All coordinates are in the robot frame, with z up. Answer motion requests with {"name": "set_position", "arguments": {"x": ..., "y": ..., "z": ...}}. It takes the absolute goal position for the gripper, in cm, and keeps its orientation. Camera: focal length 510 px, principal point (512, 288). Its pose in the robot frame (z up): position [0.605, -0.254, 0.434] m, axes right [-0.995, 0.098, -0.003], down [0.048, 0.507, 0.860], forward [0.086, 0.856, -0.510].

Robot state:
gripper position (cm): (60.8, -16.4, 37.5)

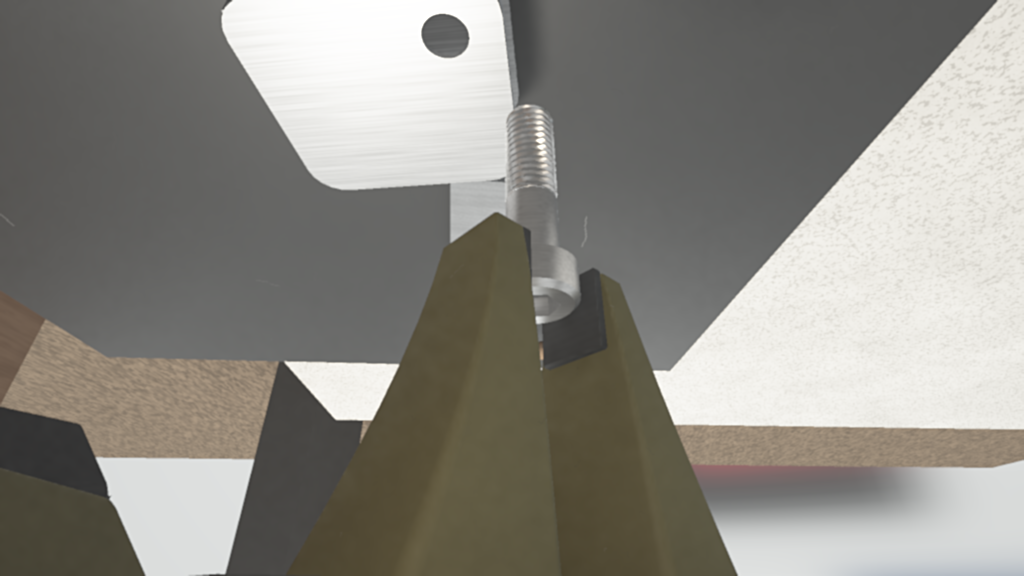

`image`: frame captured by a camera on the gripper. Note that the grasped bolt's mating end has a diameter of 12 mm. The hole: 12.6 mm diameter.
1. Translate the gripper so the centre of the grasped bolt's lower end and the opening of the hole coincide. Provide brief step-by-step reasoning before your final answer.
Now at (60.8, -16.4, 37.5)
Move by (2.0, -1.1, -2.1)
x: 60.8 + 2.0 = 62.8
y: -16.4 - 1.1 = -17.5
z: 37.5 - 2.1 = 35.4
Answer: {"name": "set_position", "arguments": {"x": 62.8, "y": -17.5, "z": 35.4}}
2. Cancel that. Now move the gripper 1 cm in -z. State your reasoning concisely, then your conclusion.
Now at (60.8, -16.4, 37.5)
Move by (0.0, 0.0, -1.0)
x: 60.8 + 0.0 = 60.8
y: -16.4 + 0.0 = -16.4
z: 37.5 - 1.0 = 36.5
Answer: {"name": "set_position", "arguments": {"x": 60.8, "y": -16.4, "z": 36.5}}
